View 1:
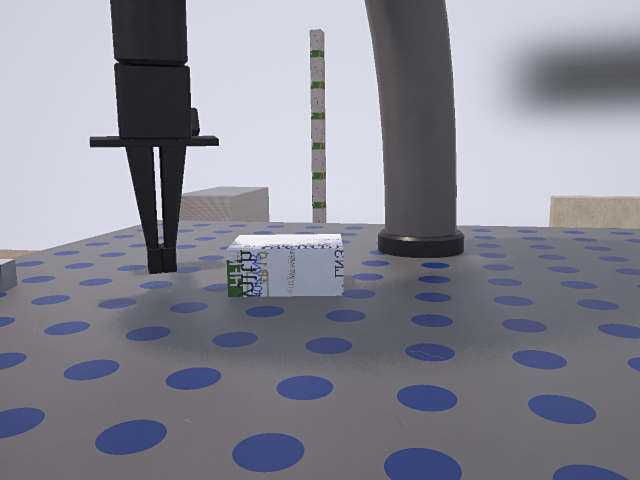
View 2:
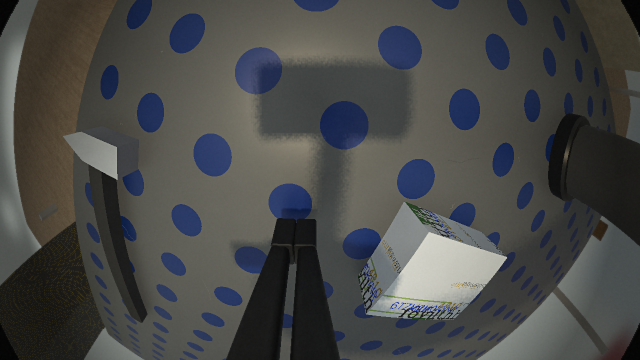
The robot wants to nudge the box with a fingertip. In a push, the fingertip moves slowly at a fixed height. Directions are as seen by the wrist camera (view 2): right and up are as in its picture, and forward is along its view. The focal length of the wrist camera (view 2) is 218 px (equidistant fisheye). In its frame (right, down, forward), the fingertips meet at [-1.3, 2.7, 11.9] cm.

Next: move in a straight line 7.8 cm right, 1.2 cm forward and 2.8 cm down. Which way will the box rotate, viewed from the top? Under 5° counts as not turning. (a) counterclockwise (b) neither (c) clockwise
b

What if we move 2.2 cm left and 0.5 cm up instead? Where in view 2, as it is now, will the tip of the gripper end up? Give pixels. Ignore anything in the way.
[257, 218]
